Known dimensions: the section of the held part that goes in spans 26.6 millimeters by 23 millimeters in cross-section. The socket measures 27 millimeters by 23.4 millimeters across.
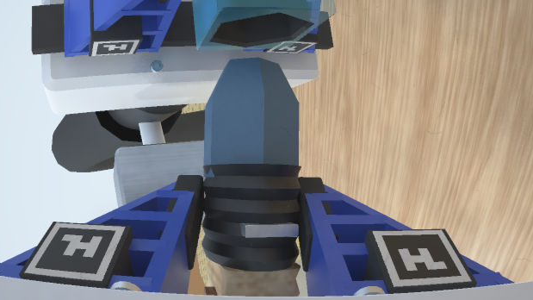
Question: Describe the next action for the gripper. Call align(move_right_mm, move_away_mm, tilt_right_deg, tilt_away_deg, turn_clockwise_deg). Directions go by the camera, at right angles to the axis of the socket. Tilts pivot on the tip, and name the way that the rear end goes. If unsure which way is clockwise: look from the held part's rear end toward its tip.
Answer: align(3.7, -4.5, 7, 4, 2)

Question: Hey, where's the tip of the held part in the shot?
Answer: x=251, y=65

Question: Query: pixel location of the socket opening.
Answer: x=260, y=32

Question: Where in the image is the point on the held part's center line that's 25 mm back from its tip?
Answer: x=249, y=155

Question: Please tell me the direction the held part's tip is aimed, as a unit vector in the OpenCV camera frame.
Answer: [0.02, -1.00, 0.01]

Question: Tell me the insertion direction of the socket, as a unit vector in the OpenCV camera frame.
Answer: [-0.11, -0.99, -0.05]

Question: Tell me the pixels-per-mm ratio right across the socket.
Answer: 3.7

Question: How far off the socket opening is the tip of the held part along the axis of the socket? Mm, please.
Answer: 8.0 mm

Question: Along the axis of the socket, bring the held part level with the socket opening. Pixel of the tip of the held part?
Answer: x=247, y=38
